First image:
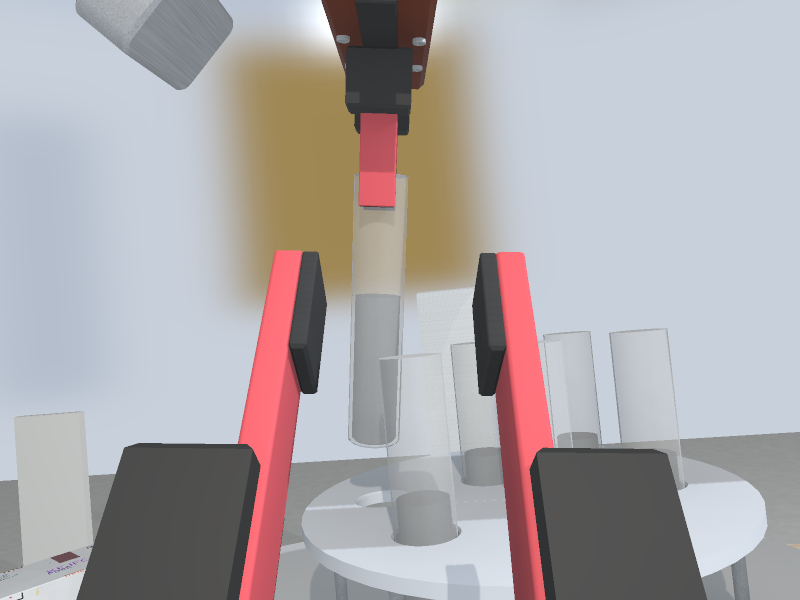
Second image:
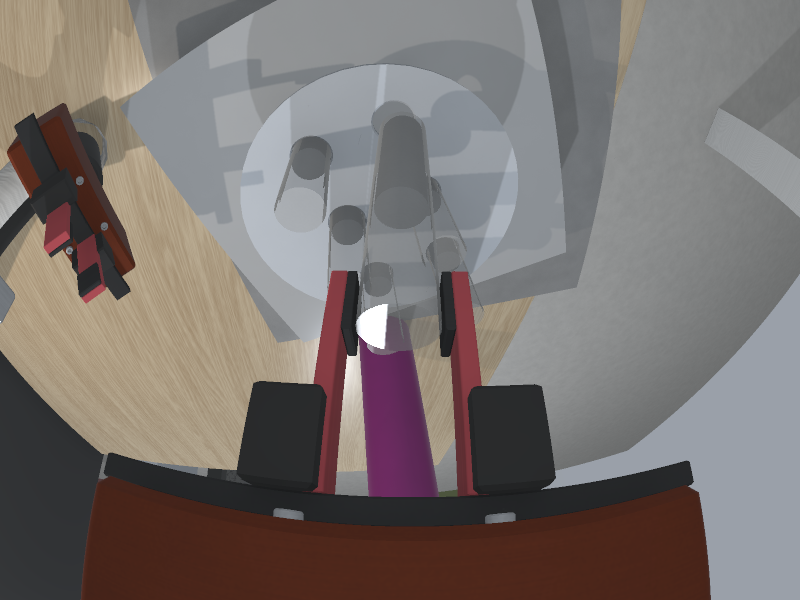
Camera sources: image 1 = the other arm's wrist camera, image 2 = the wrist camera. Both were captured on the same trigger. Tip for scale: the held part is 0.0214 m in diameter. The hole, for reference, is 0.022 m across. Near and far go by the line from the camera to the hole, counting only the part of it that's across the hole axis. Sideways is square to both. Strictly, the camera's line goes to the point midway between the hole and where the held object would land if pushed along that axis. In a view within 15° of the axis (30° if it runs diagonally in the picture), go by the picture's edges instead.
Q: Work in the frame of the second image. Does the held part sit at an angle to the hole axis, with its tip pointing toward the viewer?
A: Yes

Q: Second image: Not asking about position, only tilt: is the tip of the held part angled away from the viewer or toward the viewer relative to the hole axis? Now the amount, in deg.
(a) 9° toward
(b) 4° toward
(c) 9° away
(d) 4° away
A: b
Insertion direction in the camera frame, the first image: [0.09, 0.99, -0.04]
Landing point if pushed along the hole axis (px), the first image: [378, 497]

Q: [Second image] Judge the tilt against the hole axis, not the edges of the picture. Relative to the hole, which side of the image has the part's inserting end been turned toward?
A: Right

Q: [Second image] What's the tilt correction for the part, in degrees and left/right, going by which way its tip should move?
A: 10° left
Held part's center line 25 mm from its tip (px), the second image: [402, 157]
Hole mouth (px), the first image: [383, 498]
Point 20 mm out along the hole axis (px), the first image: [379, 449]
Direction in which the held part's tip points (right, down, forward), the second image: [0.01, -0.79, 0.61]
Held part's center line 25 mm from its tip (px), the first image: [375, 381]
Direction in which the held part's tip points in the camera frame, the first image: [-0.03, 0.99, 0.10]

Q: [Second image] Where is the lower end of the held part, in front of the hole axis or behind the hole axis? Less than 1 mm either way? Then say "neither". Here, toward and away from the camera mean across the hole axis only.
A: In front

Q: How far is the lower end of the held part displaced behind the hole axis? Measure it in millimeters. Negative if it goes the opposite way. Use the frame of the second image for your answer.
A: -1
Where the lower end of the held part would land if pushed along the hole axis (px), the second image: [396, 117]
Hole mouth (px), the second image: [393, 121]
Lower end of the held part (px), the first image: [373, 440]
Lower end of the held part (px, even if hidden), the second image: [402, 131]
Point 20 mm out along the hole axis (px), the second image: [398, 133]

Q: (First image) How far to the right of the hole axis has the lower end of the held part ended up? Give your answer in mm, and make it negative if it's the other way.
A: -2
